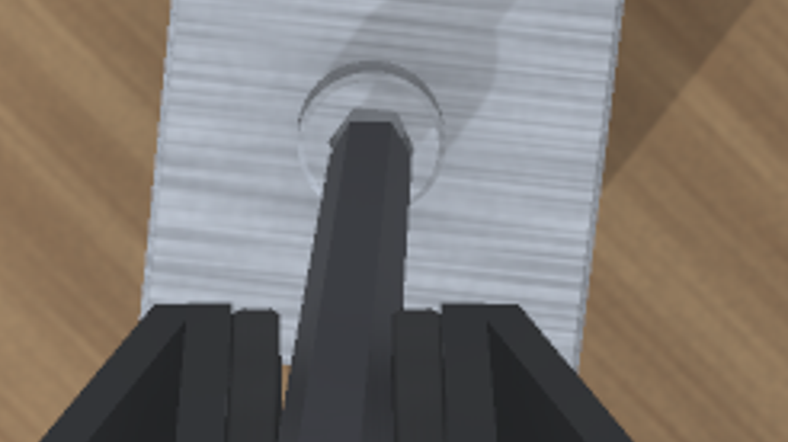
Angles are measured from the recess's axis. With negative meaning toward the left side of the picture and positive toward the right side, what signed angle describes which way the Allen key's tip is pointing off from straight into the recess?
+4°
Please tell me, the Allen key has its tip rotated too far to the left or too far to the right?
Too far to the right.
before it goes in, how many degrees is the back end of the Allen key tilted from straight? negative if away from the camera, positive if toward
-4°
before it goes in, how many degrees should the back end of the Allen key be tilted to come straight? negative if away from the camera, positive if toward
+4°
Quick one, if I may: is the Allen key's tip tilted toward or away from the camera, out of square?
Toward
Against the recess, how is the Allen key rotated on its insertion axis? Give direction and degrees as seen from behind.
Anticlockwise 6°
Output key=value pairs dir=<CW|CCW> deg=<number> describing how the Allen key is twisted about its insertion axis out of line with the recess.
dir=CCW deg=6
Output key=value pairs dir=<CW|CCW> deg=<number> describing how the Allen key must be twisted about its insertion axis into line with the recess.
dir=CW deg=6
